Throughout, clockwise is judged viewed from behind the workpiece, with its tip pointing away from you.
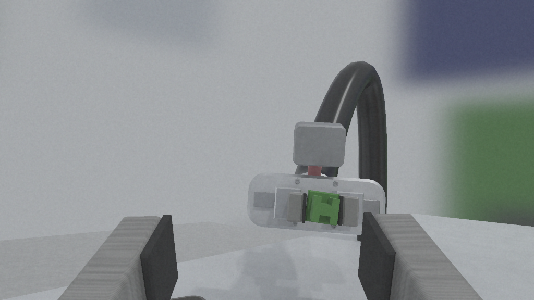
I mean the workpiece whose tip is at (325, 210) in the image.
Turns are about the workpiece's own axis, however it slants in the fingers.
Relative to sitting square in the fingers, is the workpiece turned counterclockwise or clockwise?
Counterclockwise

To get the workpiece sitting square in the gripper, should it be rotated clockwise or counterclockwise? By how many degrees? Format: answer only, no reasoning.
4 degrees clockwise
